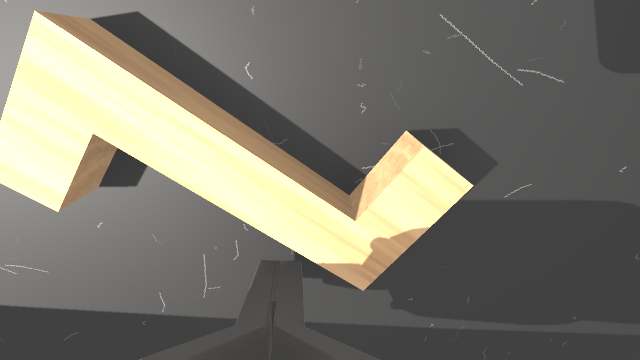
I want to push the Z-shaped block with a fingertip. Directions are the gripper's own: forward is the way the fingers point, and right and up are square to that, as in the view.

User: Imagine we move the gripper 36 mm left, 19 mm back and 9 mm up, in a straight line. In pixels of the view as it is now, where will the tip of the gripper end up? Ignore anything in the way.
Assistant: [136, 305]

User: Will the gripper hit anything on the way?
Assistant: No.

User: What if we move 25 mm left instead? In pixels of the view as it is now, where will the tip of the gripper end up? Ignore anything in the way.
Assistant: [206, 280]

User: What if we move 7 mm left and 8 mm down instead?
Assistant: [262, 297]

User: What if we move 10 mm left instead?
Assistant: [253, 281]

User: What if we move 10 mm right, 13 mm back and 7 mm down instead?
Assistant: [307, 328]
